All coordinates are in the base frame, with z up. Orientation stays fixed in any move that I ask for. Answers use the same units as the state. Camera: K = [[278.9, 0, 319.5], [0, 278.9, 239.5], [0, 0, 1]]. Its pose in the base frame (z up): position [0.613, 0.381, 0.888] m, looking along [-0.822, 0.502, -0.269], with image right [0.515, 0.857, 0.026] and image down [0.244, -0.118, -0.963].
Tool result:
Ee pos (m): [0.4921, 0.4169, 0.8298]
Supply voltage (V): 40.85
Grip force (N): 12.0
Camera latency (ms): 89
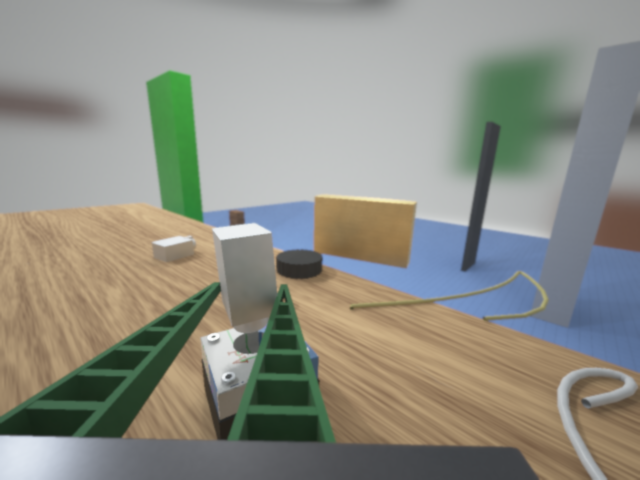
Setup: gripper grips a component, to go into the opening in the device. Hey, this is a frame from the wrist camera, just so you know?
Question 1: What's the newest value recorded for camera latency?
89 ms
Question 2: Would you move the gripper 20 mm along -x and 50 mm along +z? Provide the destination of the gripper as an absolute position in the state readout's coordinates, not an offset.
[0.4721, 0.4169, 0.8798]
